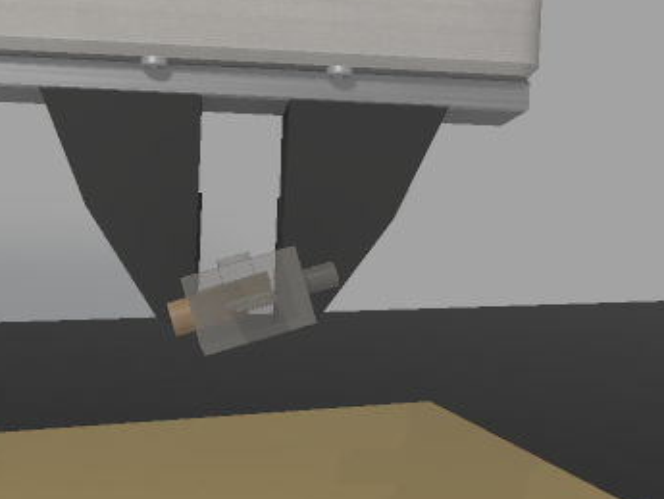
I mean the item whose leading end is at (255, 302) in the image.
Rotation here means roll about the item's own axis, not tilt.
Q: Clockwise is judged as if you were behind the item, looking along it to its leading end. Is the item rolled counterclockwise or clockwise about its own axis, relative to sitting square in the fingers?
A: clockwise
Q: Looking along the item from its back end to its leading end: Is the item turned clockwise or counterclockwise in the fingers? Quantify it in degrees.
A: 18° clockwise
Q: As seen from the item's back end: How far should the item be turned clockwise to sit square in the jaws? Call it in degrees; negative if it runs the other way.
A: -18
